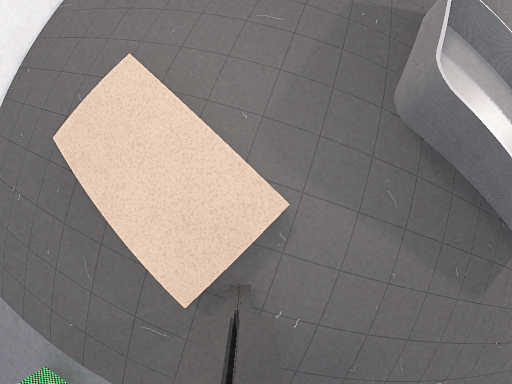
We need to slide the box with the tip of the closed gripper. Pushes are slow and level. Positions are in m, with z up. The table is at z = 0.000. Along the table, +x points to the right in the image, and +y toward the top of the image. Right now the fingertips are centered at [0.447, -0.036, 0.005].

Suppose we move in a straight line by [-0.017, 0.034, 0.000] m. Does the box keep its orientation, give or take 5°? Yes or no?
Yes

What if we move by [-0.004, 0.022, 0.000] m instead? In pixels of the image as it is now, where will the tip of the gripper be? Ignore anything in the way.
[234, 262]

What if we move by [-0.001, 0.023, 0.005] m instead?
[238, 262]
